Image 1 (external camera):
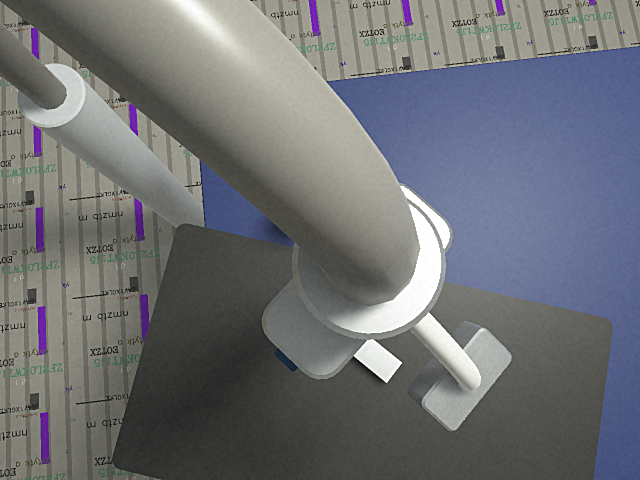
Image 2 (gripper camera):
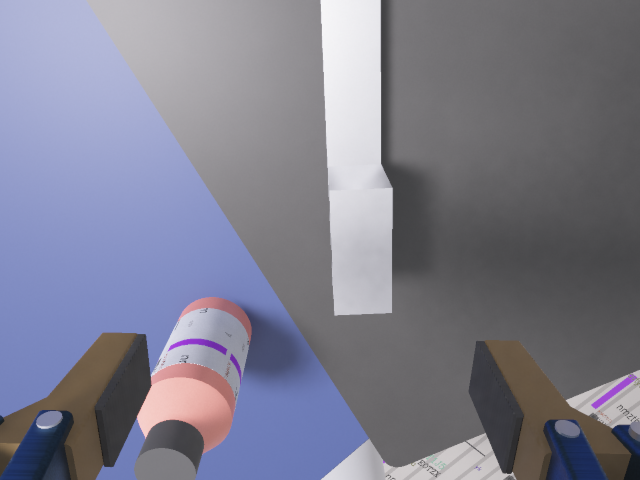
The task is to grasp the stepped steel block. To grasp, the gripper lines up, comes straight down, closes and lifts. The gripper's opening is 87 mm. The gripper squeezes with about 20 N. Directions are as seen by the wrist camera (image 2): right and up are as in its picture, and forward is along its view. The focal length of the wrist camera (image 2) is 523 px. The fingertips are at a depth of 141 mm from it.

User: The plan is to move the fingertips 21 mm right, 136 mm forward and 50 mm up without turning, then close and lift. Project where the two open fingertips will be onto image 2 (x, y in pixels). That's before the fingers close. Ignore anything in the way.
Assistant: [273, 206] and [437, 210]

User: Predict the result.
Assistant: It's held firmly, and lifts cleanly.
